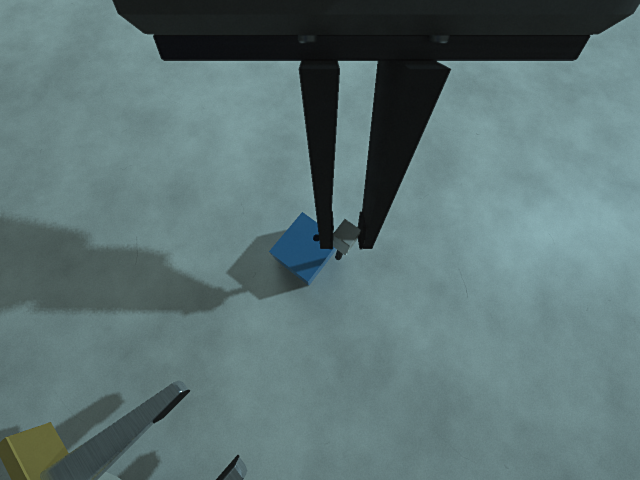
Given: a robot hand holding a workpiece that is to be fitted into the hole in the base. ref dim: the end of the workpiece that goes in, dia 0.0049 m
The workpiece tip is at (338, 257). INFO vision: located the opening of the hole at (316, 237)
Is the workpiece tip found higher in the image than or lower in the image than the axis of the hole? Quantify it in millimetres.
15.2 mm lower
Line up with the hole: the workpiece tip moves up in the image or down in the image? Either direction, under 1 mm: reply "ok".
Up
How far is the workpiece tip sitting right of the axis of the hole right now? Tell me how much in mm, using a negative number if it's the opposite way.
16.5
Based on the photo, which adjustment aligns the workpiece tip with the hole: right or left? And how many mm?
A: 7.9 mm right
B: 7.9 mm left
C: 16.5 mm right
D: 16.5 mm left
D
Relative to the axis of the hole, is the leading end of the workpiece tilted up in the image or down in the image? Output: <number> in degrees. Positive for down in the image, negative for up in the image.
0
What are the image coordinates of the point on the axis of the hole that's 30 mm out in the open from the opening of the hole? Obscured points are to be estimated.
(316, 225)
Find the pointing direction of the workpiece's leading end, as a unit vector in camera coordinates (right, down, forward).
[0.00, 0.26, 0.96]
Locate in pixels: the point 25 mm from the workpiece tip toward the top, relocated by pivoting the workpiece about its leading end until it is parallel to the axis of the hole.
(341, 249)
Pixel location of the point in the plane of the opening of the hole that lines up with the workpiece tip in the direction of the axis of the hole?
(338, 257)
